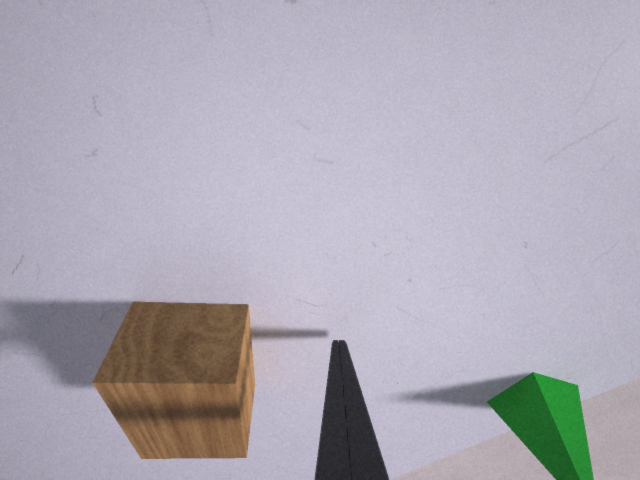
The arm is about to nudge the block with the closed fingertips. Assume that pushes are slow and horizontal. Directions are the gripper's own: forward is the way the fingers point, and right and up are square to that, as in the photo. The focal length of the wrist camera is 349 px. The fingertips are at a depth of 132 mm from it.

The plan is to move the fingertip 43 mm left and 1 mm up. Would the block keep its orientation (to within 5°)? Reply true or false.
false

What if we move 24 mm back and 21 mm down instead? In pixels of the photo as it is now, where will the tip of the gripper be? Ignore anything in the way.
[341, 434]

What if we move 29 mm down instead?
[336, 382]

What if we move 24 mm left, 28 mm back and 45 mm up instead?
[249, 336]

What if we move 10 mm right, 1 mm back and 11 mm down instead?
[362, 360]
